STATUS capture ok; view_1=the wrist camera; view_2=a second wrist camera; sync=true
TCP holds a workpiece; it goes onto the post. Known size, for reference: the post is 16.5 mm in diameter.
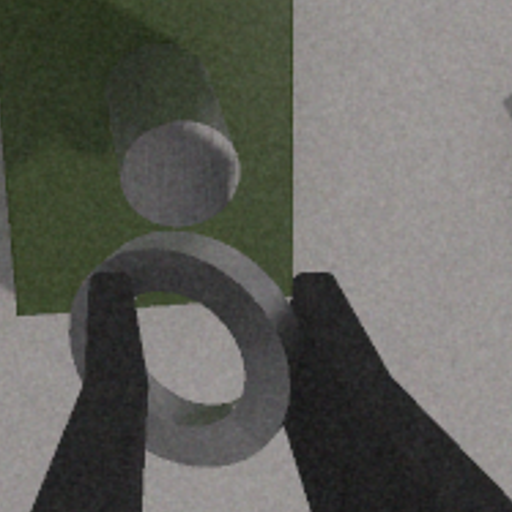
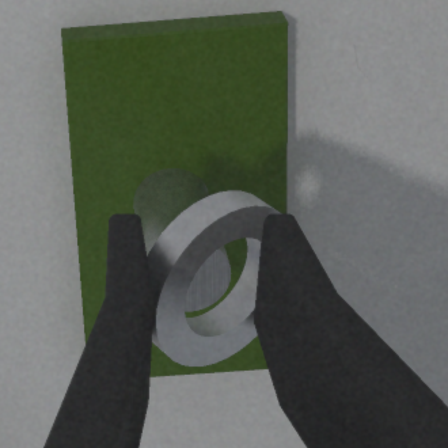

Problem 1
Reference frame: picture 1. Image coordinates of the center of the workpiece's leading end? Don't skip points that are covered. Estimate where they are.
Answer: x=195, y=339
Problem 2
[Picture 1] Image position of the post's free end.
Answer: x=180, y=174
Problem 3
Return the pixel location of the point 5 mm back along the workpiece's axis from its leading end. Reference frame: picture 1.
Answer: x=178, y=356
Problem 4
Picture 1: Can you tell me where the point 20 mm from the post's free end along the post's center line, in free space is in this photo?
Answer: x=199, y=245
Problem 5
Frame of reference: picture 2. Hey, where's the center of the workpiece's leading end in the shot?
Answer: x=205, y=270
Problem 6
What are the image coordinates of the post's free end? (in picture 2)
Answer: x=188, y=276
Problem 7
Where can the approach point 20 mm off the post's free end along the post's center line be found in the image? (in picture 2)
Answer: x=202, y=338
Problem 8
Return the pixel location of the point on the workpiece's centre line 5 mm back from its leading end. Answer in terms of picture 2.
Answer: x=224, y=284
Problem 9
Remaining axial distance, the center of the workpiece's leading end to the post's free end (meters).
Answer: 0.0198 m
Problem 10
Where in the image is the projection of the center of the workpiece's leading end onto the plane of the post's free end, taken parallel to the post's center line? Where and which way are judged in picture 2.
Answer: x=190, y=212
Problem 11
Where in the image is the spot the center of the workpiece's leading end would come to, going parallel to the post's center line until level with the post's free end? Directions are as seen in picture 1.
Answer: x=177, y=263
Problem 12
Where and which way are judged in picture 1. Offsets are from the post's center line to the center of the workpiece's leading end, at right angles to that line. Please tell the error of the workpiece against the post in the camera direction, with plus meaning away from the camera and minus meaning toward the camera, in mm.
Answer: +13.8 mm
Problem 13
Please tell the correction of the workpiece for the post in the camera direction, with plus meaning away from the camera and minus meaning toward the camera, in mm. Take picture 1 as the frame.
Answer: -13.8 mm
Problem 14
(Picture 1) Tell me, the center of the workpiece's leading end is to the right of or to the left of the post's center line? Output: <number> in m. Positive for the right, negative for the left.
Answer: -0.0034
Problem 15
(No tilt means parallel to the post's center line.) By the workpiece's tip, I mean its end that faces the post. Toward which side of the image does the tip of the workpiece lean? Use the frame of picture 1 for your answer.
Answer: Right
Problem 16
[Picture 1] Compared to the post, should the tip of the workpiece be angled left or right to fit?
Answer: Left.
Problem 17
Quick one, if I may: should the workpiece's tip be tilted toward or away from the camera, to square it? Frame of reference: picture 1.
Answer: Toward
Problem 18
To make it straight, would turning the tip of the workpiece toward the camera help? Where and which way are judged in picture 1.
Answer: Yes
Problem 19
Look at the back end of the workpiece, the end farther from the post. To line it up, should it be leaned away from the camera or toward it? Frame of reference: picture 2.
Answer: Toward it
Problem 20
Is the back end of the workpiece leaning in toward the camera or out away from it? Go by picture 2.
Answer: away
